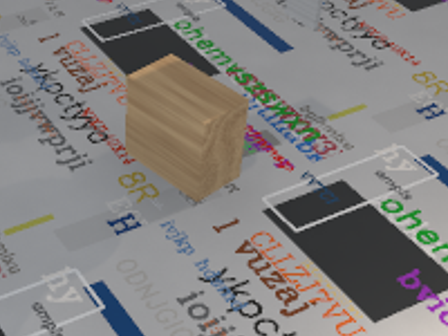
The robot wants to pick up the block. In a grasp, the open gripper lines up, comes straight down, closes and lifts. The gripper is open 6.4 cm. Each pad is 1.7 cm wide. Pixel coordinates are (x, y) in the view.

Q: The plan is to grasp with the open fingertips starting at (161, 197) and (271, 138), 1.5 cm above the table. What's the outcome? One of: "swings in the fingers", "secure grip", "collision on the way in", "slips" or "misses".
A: secure grip
